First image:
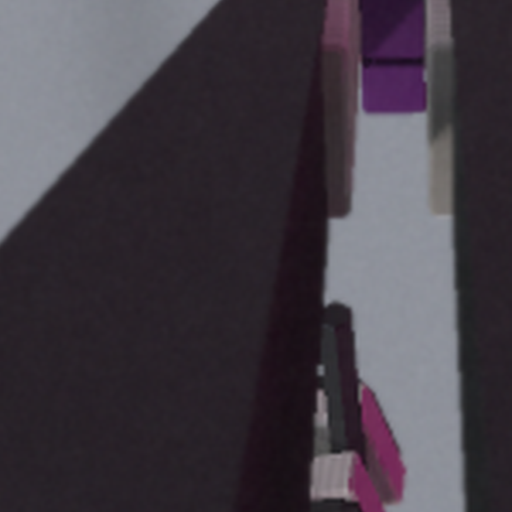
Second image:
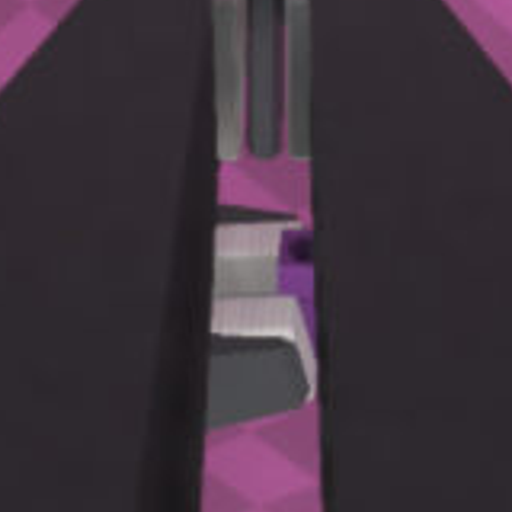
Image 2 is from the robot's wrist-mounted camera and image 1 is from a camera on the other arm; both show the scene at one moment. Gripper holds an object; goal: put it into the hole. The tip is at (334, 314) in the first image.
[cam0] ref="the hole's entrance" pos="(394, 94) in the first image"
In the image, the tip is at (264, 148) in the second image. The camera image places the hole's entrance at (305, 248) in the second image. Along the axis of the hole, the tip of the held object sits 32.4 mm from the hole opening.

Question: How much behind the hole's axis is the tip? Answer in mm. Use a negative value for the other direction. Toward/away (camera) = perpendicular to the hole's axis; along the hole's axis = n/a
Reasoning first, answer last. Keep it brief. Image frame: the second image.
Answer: The second image: tip at (264, 148), hole at (305, 248)
The first image: tip at (334, 314), hole at (394, 94)
Let g be the gap along the axis, d the offset away from the second image's camera, and s the offset to the right in the second image
s ≈ -5.8 mm
In the second image it looks 13.3 mm out along the axis: 0.61 g + 0.8 d + 0.02 s = 13.3
In the first image it looks -8.6 mm across the axis (right is positive): 0.99 d + 0.12 s = -8.6
Solving: g = 32.5 mm, d = -8.0 mm
So: -8.0
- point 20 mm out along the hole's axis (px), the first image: (397, 215)
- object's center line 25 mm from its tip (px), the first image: (347, 440)
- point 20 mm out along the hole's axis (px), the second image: (305, 162)
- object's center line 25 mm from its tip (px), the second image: (265, 13)
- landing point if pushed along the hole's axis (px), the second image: (269, 291)
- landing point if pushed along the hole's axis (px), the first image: (324, 120)
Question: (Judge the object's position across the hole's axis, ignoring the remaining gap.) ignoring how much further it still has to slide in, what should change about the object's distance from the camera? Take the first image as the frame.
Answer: make it farther
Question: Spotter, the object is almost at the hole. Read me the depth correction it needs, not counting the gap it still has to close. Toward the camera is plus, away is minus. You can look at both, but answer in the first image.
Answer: -4.5 mm
